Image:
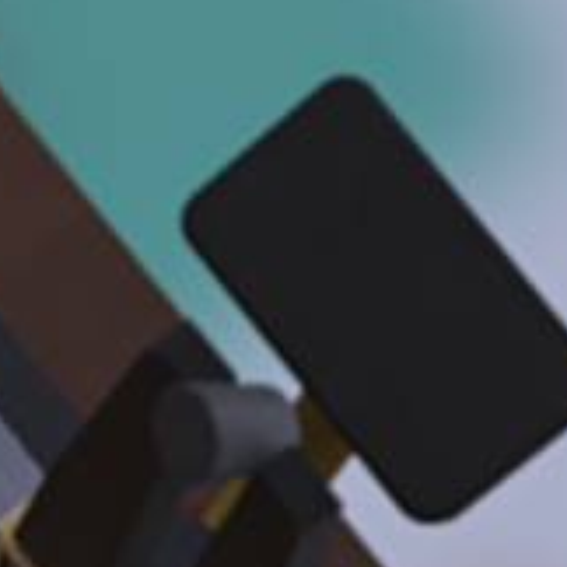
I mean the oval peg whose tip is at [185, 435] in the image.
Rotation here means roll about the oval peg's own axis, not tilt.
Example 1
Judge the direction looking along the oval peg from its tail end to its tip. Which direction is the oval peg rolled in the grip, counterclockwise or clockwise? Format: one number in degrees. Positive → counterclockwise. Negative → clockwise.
28
